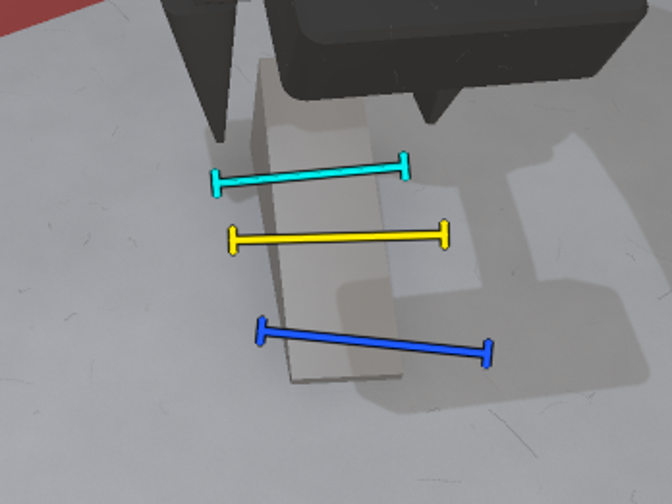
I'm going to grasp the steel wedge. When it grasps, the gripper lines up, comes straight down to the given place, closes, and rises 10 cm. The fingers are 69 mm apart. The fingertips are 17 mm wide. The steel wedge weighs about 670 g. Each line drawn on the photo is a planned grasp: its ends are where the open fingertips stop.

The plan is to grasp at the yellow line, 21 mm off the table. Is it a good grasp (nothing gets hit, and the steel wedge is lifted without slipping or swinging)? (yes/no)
no
